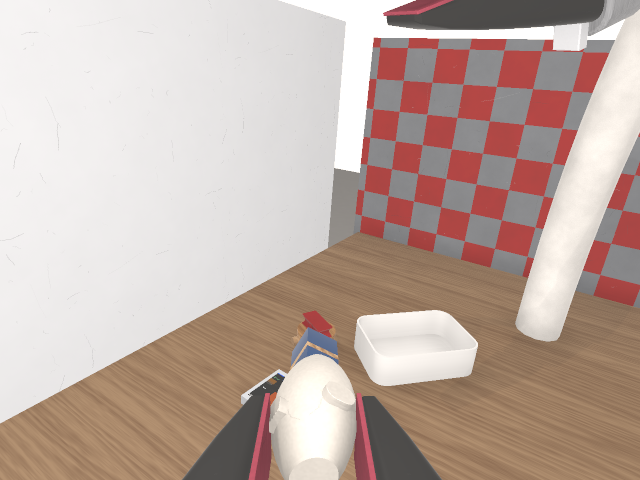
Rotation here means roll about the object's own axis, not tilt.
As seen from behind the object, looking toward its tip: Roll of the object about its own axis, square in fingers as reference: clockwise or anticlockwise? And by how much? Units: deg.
clockwise, 29 degrees

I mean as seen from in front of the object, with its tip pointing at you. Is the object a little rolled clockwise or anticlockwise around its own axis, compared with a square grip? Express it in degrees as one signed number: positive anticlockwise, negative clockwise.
29

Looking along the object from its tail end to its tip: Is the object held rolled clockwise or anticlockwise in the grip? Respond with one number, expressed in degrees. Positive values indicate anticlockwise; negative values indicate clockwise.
-29

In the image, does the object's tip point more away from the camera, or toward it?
away

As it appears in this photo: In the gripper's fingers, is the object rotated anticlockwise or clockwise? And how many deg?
clockwise, 29 degrees
